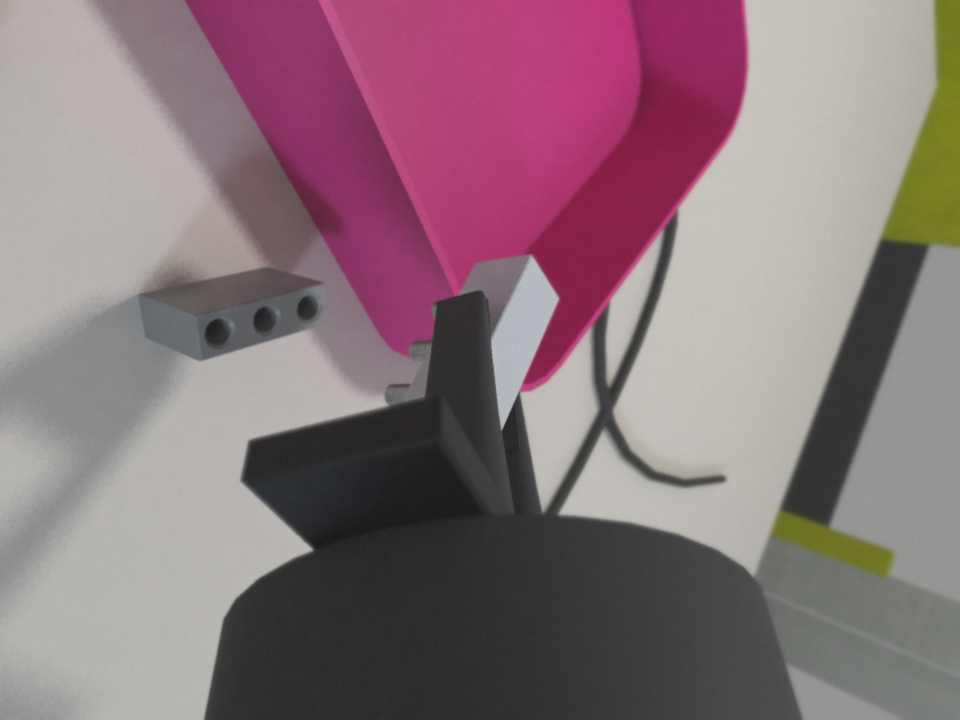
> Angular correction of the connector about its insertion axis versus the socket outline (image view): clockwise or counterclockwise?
clockwise
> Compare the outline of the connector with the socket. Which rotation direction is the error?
Counterclockwise
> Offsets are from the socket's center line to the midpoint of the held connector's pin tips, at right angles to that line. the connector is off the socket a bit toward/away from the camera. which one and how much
away, 14.1 mm
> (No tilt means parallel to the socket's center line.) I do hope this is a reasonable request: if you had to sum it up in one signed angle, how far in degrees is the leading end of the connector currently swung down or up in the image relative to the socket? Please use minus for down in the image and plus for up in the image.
-16°
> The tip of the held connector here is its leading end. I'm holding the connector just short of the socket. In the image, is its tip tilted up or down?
Down
